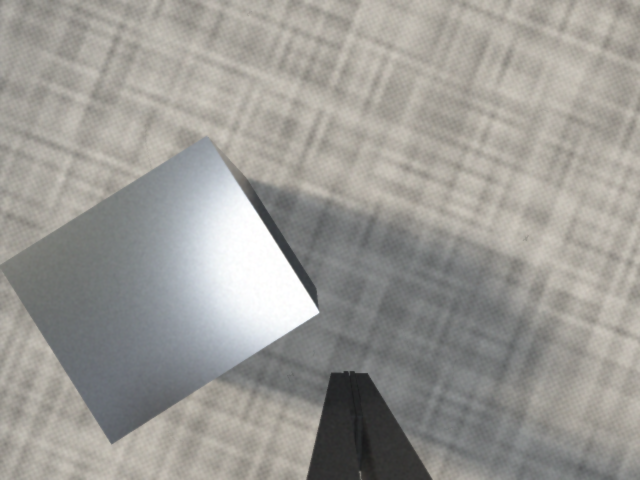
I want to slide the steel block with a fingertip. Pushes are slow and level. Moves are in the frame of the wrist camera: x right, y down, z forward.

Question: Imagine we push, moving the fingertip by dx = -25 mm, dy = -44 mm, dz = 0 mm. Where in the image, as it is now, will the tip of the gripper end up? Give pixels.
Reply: (251, 225)

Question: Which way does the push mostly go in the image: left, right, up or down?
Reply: up

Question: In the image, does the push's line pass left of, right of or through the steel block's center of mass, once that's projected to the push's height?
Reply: Right of it

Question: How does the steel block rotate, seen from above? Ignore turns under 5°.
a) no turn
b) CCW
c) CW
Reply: b

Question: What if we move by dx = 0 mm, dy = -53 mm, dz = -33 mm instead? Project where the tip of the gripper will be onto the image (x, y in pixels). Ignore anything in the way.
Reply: (357, 172)
